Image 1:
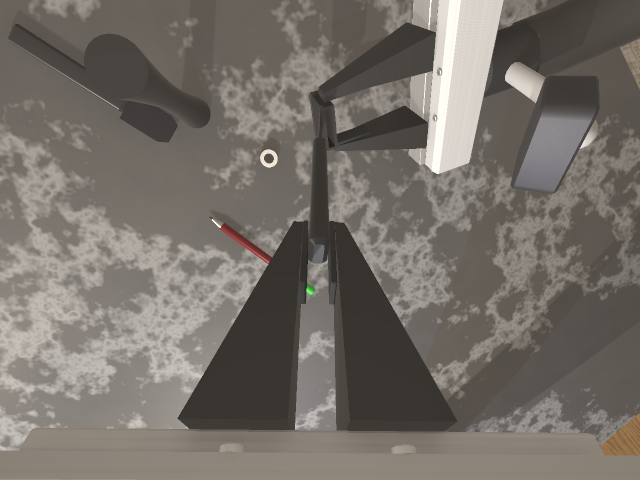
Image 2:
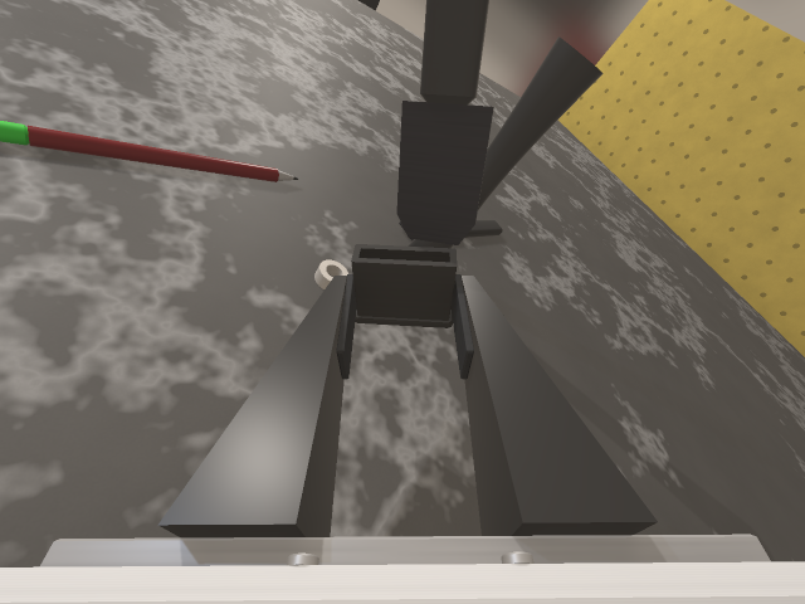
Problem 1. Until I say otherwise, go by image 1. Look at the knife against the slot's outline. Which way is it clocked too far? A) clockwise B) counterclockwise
A
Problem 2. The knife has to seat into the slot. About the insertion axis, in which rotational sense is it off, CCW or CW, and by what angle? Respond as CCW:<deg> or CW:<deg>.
CW:12
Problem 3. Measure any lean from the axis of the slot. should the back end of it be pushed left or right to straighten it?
right
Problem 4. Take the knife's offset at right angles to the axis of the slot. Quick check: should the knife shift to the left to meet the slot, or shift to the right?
It should shift to the right.
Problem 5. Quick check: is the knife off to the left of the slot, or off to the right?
It's off to the left.
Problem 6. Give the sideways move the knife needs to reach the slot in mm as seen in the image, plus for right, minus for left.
+8.5 mm
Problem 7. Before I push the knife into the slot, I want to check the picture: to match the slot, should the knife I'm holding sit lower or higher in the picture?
lower
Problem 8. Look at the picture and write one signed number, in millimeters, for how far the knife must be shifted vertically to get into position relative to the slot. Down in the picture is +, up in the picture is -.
+8.2 mm
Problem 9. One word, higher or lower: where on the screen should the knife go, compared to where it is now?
lower
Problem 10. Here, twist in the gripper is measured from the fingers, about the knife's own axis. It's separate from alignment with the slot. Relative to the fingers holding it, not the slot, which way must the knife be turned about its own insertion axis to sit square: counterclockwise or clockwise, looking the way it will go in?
Counterclockwise
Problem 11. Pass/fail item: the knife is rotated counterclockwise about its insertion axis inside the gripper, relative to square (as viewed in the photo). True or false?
False
